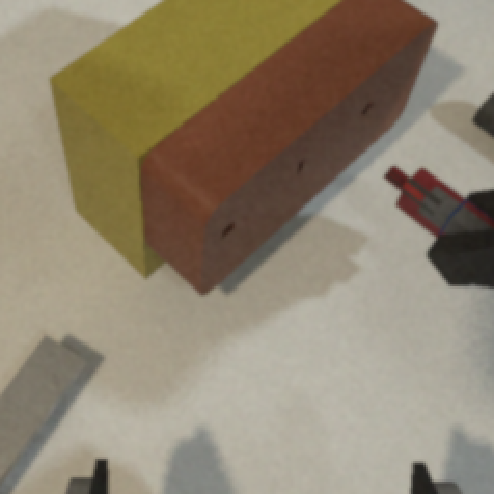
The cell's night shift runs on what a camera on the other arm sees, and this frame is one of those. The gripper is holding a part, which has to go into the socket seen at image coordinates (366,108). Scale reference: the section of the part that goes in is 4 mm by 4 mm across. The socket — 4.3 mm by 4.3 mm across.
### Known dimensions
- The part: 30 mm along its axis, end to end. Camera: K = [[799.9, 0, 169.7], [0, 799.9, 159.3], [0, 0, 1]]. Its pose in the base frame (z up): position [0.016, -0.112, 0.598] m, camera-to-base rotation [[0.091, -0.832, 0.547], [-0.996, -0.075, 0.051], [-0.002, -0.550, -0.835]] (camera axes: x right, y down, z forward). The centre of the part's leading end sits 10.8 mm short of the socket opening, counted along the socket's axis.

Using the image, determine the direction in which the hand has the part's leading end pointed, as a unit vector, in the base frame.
[0.66, 0.75, 0.00]
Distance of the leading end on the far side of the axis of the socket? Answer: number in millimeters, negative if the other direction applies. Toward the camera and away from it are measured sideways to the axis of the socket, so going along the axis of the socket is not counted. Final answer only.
11
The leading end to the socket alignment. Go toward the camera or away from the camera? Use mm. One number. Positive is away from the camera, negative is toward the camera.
-11
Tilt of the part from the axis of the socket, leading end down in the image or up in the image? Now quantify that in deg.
0°
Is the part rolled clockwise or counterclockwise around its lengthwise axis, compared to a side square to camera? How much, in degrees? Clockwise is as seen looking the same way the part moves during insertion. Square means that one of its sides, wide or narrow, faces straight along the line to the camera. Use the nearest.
Hard to tell from this view: probably between 76° clockwise and 18° clockwise. I'd look again from closer, or from another side.
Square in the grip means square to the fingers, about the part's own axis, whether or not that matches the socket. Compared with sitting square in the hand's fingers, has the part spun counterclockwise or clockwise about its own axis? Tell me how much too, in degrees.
Hard to tell from this view: probably between 12° clockwise and 46° counterclockwise. I'd look again from closer, or from another side.
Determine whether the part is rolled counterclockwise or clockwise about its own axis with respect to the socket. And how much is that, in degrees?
Can't tell exactly from this view: somewhere between 40° clockwise and 17° counterclockwise. I'd look again from closer, or from another side.
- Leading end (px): [388, 171]
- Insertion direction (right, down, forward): [-0.69, -0.60, 0.40]
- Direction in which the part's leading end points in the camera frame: [-0.69, -0.61, 0.40]
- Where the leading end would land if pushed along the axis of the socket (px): [353, 144]
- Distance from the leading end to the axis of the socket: 14 mm
